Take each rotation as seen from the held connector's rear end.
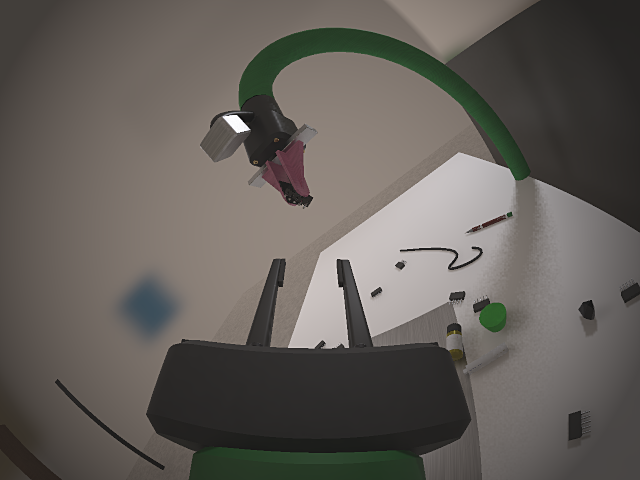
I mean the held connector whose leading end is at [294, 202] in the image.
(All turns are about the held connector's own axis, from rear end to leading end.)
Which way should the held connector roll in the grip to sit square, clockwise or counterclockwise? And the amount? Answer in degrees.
15° counterclockwise
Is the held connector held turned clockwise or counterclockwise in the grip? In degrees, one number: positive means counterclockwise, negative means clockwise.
-15
